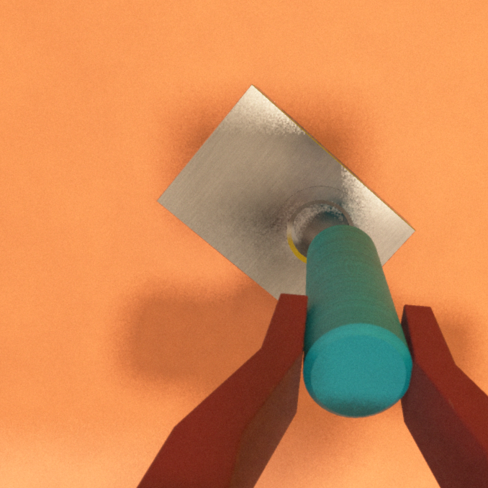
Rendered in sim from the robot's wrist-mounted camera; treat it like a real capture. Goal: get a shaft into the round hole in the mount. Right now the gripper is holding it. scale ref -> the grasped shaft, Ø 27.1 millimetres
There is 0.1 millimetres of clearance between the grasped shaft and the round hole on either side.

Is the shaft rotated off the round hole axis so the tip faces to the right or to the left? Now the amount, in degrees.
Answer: Left, 1 deg
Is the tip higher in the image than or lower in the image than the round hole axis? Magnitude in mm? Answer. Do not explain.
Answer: Lower, 1 mm
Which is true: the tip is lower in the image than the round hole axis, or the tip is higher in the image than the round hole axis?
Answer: Lower
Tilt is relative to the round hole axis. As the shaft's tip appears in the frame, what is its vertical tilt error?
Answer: Tip tilted up
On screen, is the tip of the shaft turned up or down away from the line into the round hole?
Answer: up
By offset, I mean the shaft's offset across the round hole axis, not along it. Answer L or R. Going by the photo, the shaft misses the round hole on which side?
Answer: R
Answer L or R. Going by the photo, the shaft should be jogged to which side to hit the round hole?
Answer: L
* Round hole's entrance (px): (320, 233)
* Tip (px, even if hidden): (341, 256)
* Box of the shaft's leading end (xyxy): [312, 228, 371, 284]
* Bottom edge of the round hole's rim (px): (320, 262)
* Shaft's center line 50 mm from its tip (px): (350, 316)
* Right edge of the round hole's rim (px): (350, 233)
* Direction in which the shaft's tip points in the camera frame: [-0.04, -0.34, 0.94]
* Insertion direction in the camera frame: [-0.01, -0.22, 0.97]
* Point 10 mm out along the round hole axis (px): (320, 238)
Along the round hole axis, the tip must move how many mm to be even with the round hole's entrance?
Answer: Can't tell exactly from nearly end-on: roughly 31 to 56 mm. A look from the side would help.
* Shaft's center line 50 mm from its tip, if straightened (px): (346, 297)
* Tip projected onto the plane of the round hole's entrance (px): (339, 235)
